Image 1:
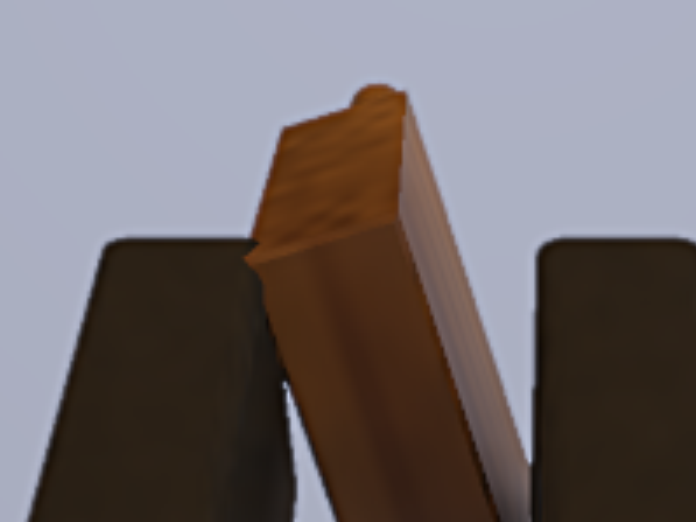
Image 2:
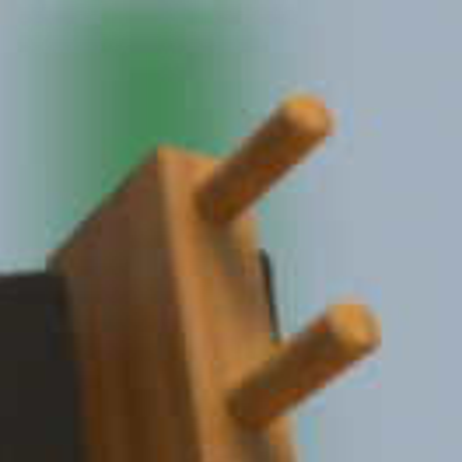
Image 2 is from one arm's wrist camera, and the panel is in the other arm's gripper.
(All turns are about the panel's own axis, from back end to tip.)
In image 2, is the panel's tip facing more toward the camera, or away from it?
toward

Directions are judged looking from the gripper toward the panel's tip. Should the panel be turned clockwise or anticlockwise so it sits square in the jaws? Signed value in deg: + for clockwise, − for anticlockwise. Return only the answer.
17

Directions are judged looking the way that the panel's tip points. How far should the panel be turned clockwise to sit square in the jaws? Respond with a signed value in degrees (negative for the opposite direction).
17

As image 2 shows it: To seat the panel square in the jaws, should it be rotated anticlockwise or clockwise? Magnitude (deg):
anticlockwise, 17 deg

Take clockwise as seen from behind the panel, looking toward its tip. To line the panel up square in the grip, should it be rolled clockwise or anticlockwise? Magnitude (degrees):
clockwise, 17 deg
